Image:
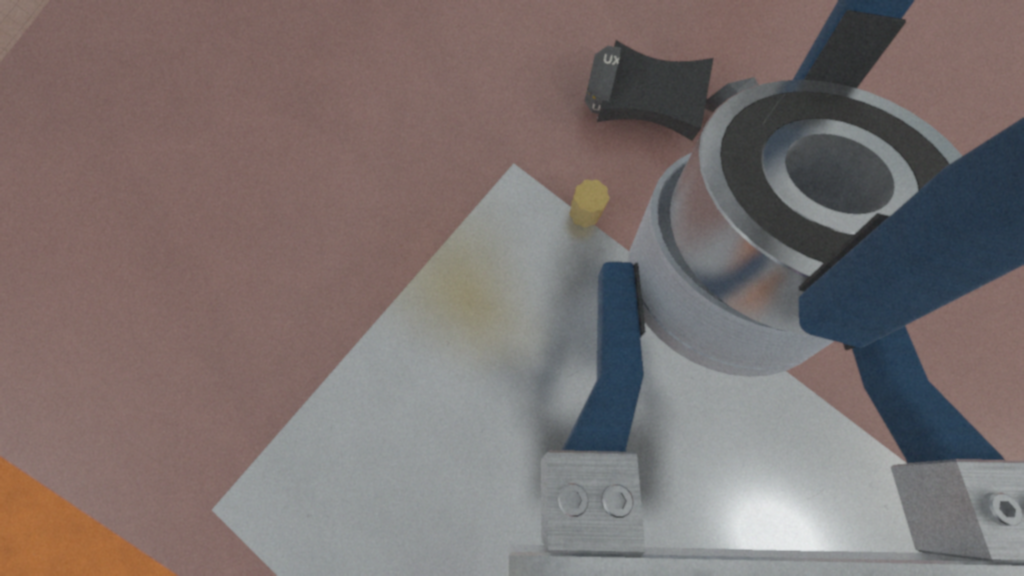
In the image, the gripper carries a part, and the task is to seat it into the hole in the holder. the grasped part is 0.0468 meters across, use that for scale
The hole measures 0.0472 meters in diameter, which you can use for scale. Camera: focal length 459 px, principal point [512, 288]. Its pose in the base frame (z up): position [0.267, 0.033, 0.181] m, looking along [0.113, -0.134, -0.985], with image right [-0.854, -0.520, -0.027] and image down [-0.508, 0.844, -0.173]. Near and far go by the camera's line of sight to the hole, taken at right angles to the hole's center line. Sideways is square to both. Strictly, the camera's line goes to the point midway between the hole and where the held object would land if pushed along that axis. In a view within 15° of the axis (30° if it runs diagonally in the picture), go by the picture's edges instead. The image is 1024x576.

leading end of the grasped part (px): [787, 227]
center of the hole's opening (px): [769, 226]
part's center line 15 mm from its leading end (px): [833, 177]
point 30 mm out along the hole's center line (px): [864, 106]
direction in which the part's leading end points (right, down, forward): [-0.01, 0.46, 0.89]
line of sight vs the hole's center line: 48°
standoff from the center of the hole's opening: 4 mm
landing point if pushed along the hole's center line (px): [776, 240]
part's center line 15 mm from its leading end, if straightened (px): [833, 173]
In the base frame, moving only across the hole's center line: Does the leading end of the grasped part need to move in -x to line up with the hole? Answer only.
no
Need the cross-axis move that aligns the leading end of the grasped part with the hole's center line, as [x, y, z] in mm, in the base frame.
[2.2, -2.8, -1.3]
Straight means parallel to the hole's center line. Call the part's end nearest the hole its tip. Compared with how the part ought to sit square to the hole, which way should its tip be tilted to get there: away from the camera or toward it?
Toward it
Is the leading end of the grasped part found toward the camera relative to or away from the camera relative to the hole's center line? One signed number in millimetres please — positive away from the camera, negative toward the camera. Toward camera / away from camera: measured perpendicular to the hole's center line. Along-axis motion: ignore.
-2
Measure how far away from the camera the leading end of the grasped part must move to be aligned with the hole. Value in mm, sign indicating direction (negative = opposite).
2
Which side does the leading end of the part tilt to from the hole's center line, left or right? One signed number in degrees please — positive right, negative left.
-2
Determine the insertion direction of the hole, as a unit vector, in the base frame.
[-0.15, 0.33, -0.93]
